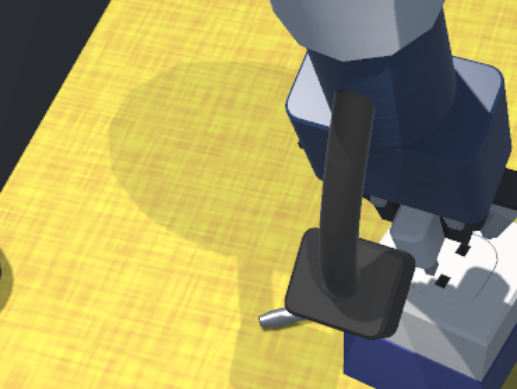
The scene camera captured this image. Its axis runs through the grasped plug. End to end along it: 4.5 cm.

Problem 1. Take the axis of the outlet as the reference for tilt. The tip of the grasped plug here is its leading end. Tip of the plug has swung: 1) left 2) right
2
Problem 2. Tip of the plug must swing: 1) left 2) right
1
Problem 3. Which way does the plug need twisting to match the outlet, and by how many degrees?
Clockwise, 6°
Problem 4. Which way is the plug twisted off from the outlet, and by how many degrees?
Counterclockwise, 6°
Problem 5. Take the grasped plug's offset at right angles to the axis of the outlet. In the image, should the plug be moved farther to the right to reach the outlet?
Yes
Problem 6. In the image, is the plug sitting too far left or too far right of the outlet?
Left
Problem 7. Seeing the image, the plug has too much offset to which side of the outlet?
The left
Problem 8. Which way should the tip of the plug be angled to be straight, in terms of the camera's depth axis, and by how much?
Toward the camera, 11°
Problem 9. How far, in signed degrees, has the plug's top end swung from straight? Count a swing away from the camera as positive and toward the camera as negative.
-11°
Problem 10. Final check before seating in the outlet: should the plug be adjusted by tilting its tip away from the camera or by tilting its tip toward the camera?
It should be adjusted by tilting its tip 11° toward the camera.
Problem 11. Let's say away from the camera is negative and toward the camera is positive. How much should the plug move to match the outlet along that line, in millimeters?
-16 mm
